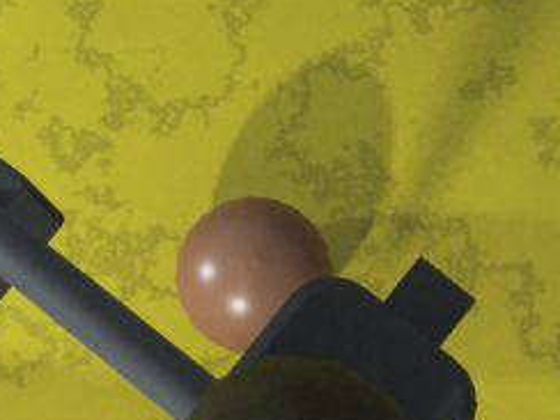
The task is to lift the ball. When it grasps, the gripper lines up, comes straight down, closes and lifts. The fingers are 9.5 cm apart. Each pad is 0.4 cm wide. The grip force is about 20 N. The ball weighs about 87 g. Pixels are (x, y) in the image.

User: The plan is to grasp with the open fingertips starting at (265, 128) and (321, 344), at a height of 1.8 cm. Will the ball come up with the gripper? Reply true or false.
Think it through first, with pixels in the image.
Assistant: Way in: clear.
The fingers overlap it by 4.1 cm from their tips.
They only catch its edge, so the first finger pushes it aside.
Answer: false
